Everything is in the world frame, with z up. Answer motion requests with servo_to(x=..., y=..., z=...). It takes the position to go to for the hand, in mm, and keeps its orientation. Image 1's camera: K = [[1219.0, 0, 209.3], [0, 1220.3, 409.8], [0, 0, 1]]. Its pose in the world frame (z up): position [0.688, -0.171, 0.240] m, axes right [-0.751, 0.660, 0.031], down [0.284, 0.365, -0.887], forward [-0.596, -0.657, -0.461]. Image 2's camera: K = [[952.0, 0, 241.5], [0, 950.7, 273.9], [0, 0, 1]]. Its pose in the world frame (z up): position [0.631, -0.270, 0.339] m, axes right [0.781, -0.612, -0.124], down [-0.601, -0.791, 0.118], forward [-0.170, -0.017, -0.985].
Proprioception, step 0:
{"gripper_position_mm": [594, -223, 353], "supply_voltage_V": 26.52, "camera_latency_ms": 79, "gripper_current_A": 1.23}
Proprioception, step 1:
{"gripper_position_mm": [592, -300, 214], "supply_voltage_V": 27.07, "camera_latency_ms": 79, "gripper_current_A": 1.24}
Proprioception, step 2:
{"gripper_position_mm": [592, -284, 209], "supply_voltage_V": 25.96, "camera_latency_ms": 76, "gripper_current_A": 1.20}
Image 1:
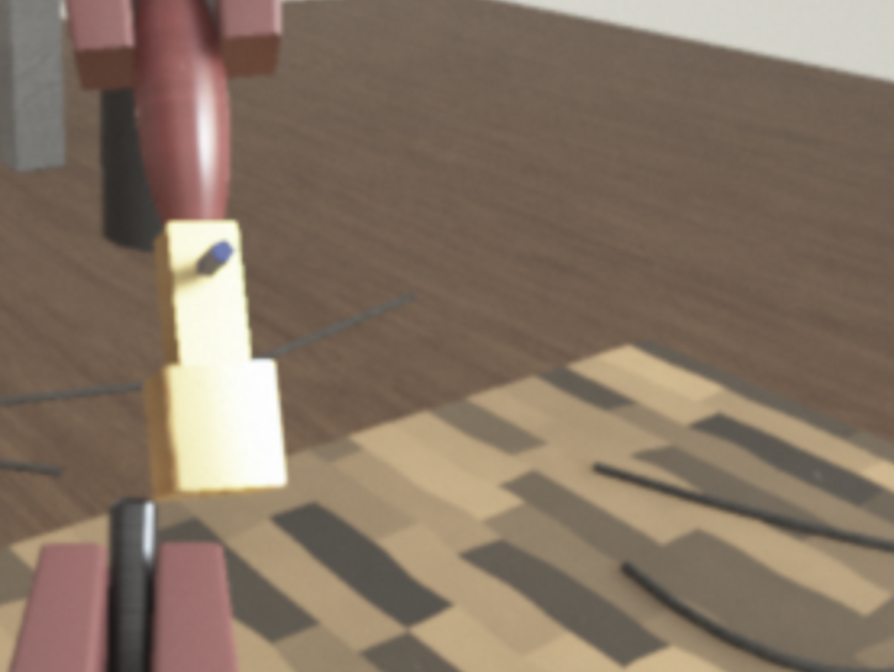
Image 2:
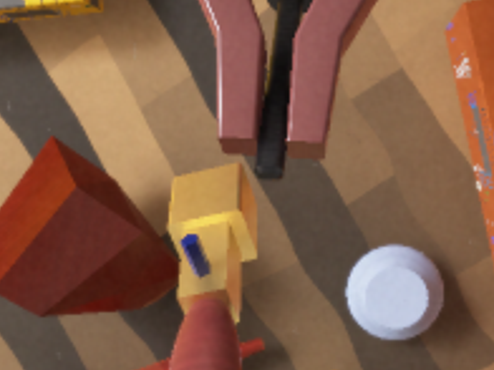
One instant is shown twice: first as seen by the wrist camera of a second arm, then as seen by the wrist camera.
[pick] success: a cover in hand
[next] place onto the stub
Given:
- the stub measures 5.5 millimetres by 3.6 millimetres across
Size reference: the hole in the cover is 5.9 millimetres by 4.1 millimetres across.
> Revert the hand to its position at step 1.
servo_to(x=592, y=-300, z=214)
